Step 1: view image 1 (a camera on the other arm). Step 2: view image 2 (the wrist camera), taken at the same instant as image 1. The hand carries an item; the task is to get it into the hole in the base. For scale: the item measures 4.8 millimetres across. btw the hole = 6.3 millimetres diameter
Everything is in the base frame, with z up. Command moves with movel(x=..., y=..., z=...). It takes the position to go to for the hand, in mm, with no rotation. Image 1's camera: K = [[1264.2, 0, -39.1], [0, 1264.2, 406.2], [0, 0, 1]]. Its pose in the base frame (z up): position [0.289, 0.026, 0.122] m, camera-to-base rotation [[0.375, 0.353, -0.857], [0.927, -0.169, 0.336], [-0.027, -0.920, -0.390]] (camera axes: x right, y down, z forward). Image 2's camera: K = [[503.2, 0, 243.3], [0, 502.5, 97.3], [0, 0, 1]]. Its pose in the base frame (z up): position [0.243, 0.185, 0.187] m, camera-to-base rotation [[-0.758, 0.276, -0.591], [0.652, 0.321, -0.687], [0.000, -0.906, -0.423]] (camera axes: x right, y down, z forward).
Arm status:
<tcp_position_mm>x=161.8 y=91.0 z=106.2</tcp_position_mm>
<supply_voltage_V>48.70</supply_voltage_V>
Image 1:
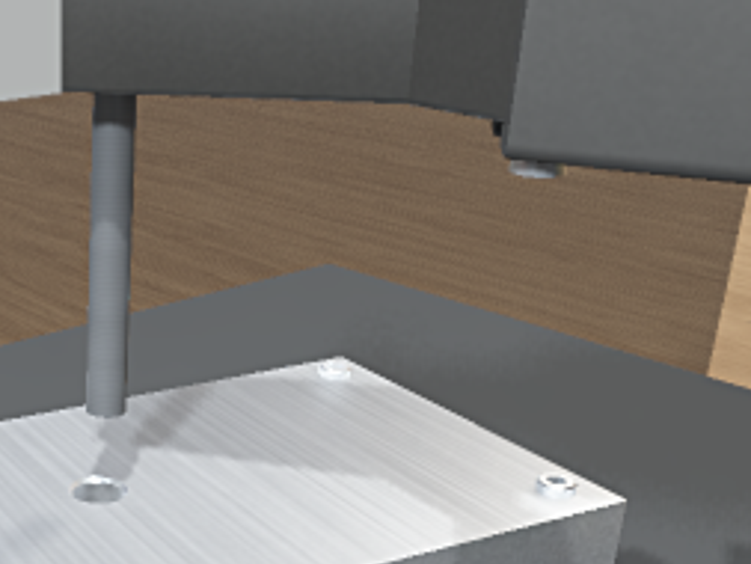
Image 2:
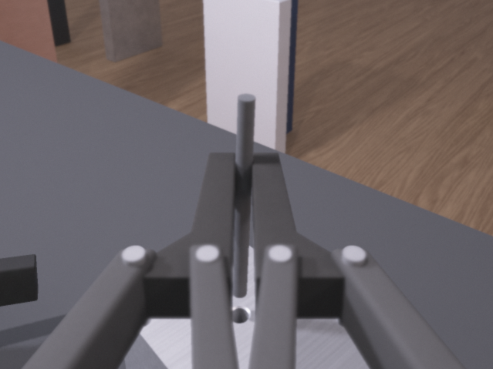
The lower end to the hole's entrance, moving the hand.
movel(x=161.3, y=90.4, z=95.4)
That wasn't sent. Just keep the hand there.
movel(x=161.8, y=91.0, z=106.2)
